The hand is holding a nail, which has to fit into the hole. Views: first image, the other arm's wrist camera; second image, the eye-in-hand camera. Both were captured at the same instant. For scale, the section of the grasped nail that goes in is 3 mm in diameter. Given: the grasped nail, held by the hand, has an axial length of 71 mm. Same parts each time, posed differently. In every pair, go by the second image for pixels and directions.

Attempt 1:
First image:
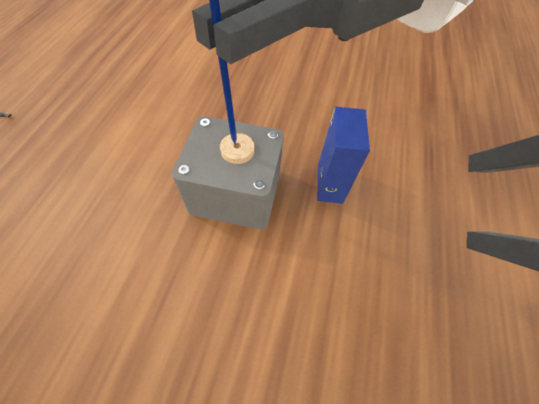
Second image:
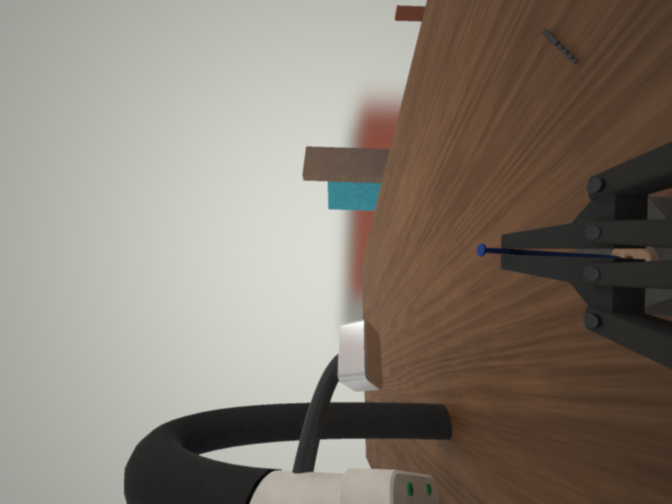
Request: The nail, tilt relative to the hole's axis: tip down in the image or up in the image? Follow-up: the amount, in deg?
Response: Down, 2 degrees
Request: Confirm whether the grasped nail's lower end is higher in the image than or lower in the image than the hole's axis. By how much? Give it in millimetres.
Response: 0 mm
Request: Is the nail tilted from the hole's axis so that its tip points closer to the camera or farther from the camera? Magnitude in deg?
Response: Closer, 1 degree
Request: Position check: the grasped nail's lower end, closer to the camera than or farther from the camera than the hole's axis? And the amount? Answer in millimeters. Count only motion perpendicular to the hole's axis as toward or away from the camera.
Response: Farther, 1 mm
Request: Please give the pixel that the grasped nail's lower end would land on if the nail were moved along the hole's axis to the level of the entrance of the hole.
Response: [626, 258]

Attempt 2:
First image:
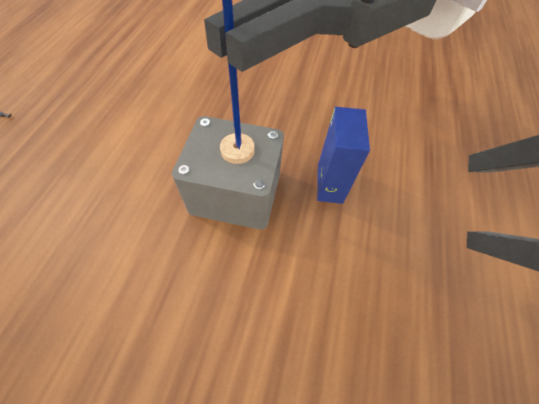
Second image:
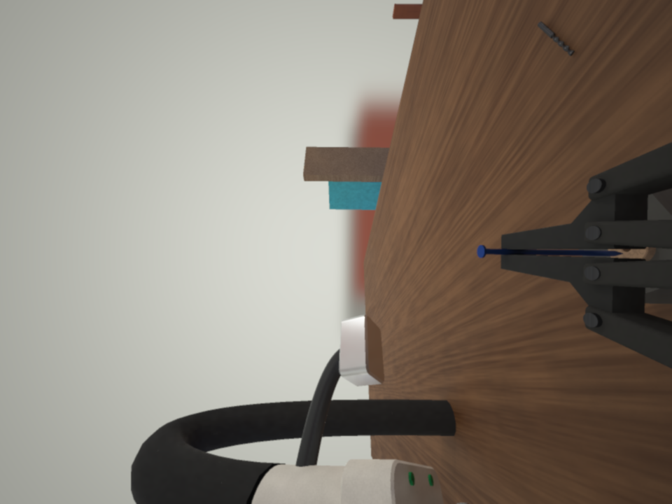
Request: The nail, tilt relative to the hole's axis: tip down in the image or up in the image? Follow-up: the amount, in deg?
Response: 0 degrees
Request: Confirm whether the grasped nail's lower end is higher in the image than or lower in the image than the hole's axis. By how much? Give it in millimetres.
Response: Lower, 3 mm
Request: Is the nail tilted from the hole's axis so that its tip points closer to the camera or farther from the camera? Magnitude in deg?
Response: 0 degrees
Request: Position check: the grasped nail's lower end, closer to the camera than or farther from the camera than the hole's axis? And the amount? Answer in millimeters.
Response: Farther, 1 mm
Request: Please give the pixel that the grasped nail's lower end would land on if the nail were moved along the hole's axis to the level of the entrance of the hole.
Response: [623, 253]

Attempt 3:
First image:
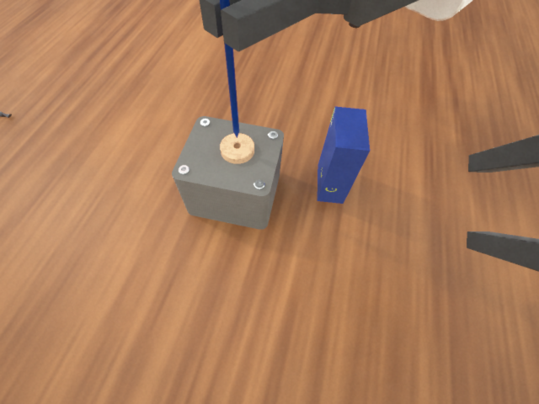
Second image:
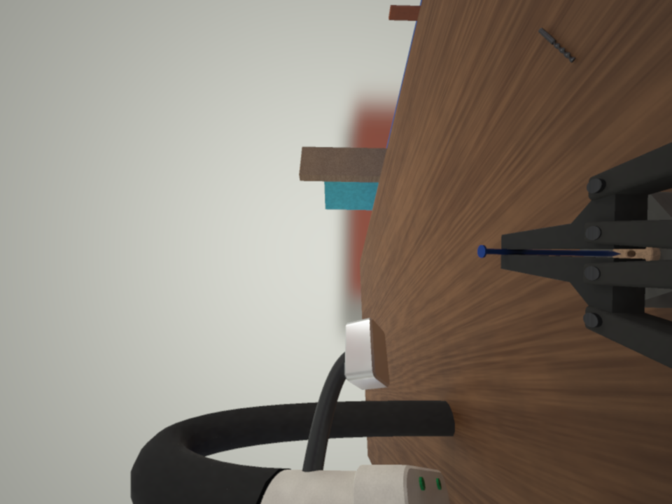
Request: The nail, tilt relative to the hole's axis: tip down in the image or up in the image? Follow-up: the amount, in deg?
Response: 0 degrees
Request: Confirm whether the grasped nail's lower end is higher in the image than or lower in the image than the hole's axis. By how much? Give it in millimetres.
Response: 0 mm
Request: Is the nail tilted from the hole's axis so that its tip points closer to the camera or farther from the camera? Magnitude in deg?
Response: 0 degrees
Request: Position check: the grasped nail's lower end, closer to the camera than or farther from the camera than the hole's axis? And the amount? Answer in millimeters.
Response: 0 mm
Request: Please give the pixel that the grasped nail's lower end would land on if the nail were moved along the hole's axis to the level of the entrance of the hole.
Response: [630, 254]

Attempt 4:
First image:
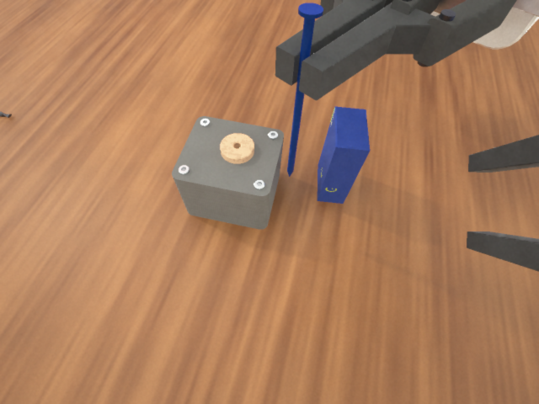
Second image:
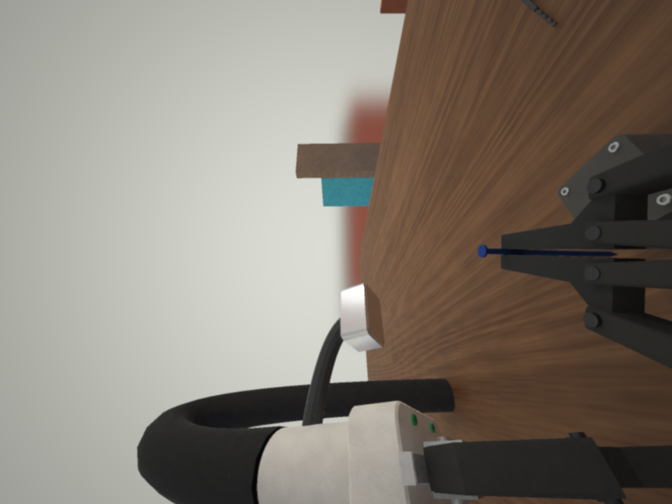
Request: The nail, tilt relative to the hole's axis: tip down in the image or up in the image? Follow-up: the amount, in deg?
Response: Down, 2 degrees
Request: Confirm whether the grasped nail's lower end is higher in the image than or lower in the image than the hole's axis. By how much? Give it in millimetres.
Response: Lower, 30 mm
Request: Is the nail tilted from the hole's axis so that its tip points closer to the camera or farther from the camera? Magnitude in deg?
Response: Farther, 1 degree
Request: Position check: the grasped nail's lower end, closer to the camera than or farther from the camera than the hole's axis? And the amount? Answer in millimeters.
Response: Closer, 7 mm
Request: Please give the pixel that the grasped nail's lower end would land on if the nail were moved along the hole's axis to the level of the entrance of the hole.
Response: [617, 254]

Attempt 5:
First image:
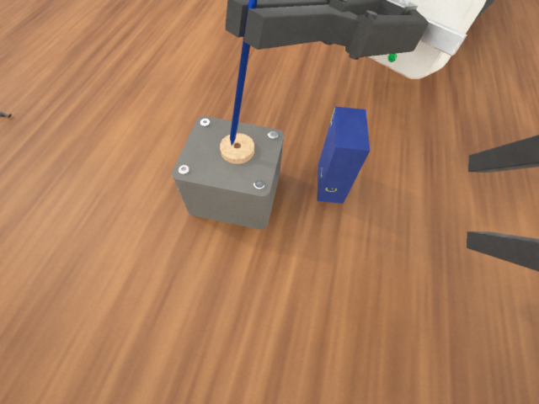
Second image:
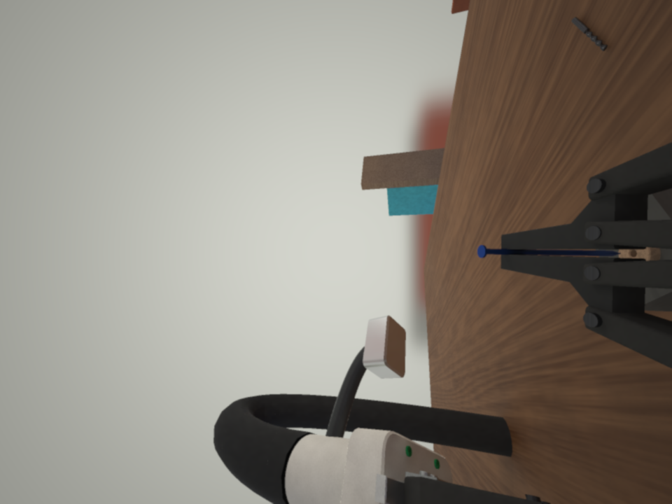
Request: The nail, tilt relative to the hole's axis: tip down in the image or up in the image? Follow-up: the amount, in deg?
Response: Down, 1 degree
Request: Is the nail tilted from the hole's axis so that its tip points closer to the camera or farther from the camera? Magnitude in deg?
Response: Farther, 16 degrees
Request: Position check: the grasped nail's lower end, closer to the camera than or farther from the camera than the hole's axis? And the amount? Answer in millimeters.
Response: Farther, 3 mm
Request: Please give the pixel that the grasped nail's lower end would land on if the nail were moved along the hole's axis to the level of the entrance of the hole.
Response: [626, 253]

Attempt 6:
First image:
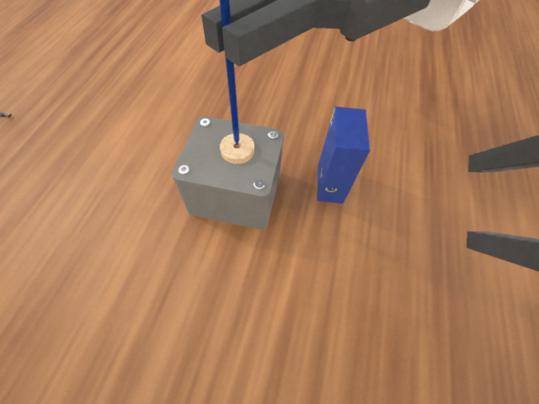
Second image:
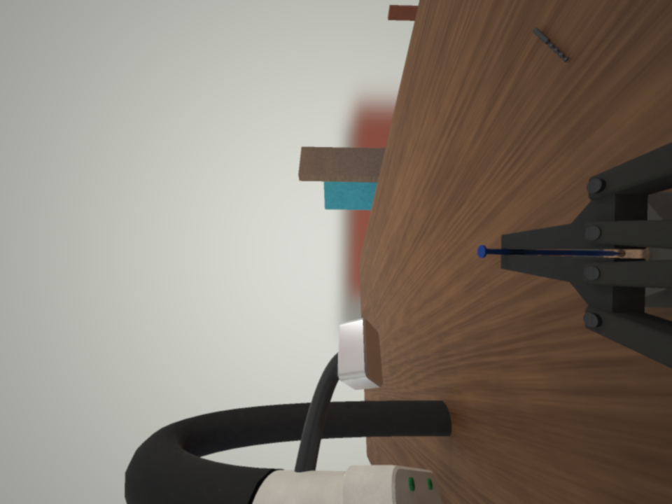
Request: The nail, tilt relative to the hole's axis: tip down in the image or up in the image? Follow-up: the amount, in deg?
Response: 0 degrees
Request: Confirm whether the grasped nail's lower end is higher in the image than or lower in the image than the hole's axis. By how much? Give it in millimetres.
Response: 0 mm
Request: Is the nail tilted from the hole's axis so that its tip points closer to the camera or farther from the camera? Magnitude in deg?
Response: 0 degrees
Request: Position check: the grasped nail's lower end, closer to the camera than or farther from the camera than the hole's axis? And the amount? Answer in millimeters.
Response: 0 mm
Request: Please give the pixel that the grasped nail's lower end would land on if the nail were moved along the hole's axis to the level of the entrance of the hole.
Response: [620, 253]
